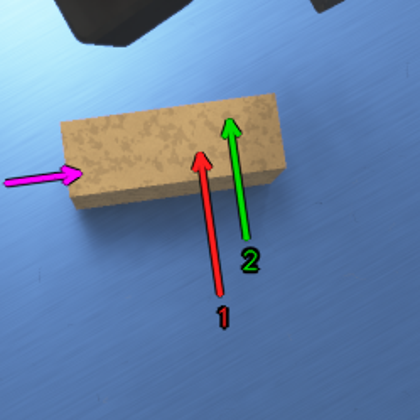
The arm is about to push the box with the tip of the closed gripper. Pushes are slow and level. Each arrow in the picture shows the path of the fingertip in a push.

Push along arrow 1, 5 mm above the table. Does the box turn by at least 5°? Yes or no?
Yes
